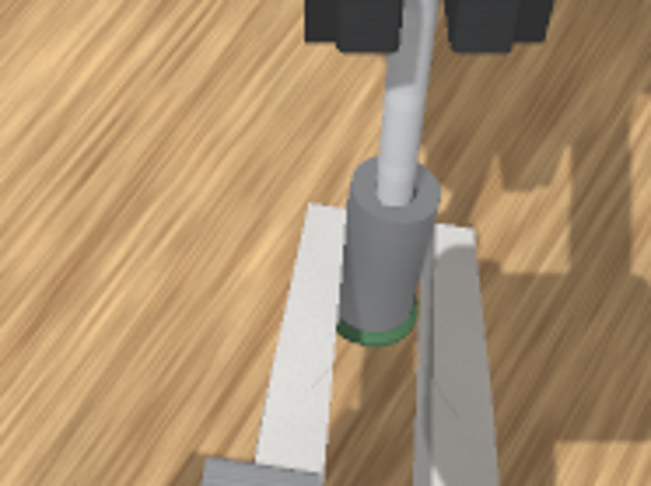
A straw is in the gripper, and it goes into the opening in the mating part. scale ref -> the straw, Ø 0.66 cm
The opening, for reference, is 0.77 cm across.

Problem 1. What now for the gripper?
Swing the straw's rear end 4 degrees to the right and 10 degrees away from the viewer, pivoting on its tip. Move the straw 2 mm away from the viewer. Then guide it straight in.
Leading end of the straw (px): (394, 190)
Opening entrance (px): (396, 187)
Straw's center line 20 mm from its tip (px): (402, 121)
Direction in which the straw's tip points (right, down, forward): [0.00, 0.70, 0.72]

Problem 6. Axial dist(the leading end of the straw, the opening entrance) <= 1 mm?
Yes
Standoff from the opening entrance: 1 mm
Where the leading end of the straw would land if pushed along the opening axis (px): (393, 193)
